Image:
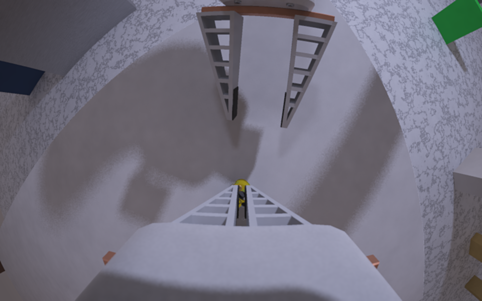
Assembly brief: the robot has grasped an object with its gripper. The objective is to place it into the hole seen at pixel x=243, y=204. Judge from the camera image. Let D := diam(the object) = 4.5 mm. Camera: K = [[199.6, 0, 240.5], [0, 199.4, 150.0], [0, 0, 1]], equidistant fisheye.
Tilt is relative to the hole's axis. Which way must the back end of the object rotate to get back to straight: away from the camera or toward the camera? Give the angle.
Away from the camera, 20.0°
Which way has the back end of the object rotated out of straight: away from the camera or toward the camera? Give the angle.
Toward the camera, 20.0°
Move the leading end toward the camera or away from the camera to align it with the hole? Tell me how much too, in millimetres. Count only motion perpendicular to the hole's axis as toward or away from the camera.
9.6 mm away
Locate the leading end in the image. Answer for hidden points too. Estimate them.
(241, 197)
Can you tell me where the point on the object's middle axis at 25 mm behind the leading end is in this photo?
(241, 196)
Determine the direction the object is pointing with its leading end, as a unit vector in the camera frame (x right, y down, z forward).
[0.00, 0.26, 0.96]
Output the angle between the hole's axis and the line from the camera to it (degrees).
20.2
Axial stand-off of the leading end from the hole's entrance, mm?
Hard to tell at this size: about 3 to 24 mm. A closer look would help.
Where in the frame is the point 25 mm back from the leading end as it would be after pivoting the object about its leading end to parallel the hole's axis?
(238, 206)
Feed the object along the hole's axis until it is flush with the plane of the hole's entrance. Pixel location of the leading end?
(242, 194)
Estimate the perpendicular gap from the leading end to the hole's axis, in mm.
10.3
